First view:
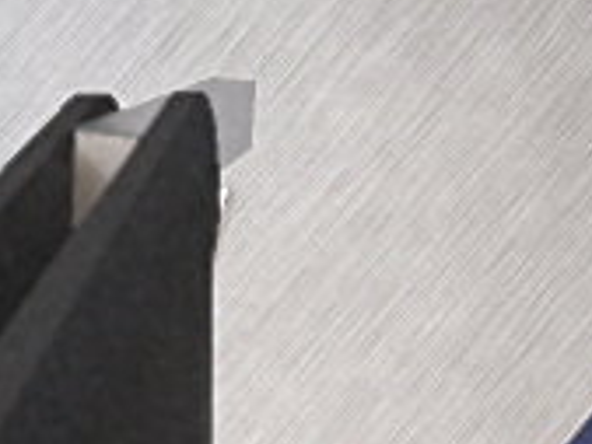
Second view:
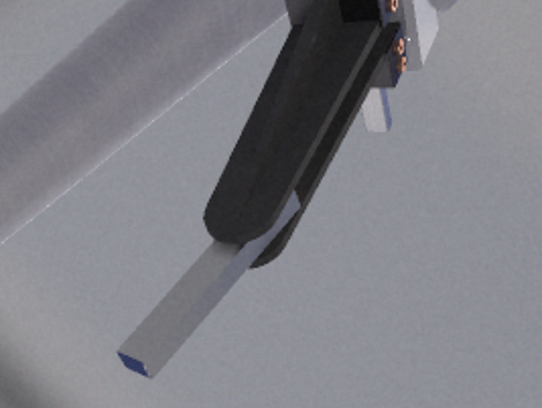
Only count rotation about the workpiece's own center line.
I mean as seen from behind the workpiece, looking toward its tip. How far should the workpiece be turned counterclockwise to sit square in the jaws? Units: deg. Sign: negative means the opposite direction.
5
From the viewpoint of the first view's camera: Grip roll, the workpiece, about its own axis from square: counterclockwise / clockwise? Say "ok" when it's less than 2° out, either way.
Clockwise
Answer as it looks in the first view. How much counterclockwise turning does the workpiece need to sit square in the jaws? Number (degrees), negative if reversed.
5
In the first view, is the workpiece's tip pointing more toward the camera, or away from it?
Away
